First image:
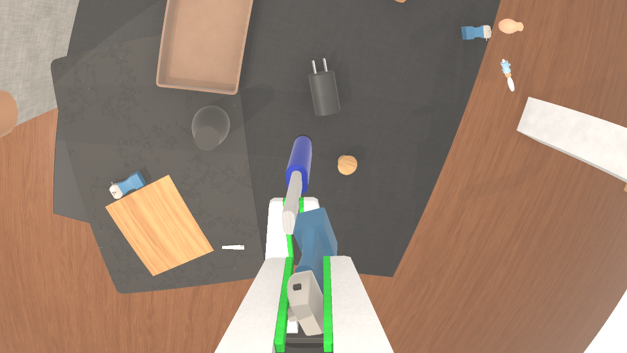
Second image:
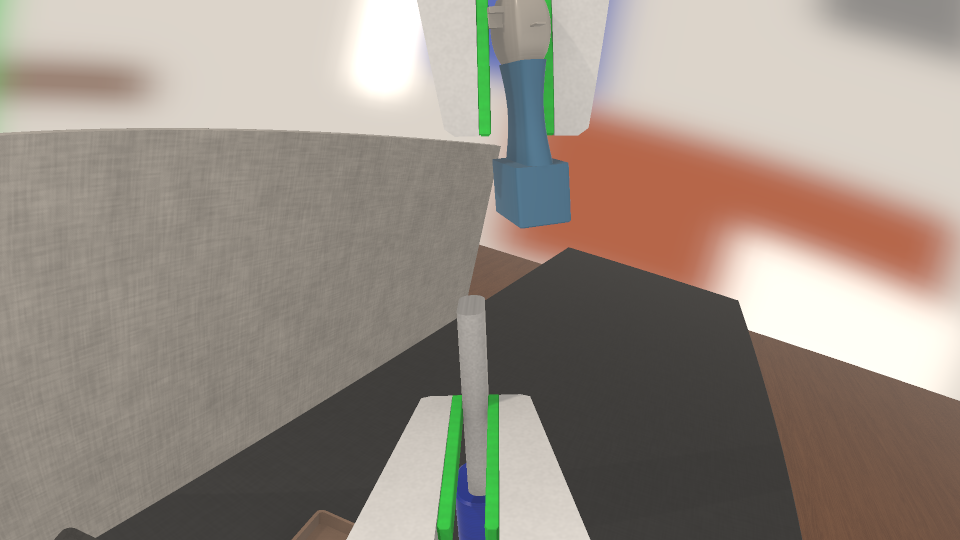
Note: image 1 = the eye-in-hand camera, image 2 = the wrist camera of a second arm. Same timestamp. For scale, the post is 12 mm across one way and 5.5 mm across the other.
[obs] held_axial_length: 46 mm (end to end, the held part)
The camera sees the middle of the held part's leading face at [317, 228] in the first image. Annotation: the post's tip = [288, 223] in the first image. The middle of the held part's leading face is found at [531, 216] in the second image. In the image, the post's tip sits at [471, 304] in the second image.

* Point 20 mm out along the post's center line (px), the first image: [283, 249]
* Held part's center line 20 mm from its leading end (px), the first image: [313, 262]
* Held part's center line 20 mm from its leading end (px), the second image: [525, 120]
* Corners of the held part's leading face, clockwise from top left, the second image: [495, 211], [541, 205], [572, 222], [520, 229]
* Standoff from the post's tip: 0.0166 m
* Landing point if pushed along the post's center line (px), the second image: [532, 291]
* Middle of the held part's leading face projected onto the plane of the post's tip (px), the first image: [318, 208]

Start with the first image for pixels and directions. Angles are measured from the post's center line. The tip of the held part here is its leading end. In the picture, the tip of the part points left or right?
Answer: right

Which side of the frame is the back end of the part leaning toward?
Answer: Left

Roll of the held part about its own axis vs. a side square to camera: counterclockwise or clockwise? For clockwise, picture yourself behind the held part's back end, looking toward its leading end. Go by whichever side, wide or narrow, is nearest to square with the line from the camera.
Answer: Counterclockwise

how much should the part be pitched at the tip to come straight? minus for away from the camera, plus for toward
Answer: -2.6°

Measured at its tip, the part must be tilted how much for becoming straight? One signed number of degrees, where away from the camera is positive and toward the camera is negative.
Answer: +2.6°

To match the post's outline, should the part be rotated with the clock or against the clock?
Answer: with

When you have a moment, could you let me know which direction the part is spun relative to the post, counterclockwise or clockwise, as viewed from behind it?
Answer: Counterclockwise

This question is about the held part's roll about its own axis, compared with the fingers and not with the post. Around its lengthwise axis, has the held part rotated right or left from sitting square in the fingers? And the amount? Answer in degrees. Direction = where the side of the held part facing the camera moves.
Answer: 15.9° left

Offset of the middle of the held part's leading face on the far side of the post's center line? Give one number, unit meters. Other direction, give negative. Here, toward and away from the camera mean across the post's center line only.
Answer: -0.0090
